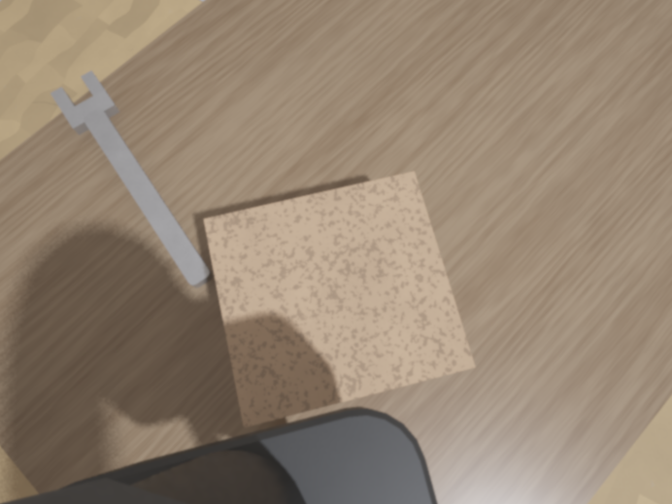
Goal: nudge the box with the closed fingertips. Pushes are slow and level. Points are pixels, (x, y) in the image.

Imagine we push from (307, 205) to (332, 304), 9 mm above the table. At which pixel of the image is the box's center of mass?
(335, 302)

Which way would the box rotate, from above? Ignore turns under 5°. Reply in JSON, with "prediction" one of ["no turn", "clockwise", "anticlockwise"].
{"prediction": "no turn"}
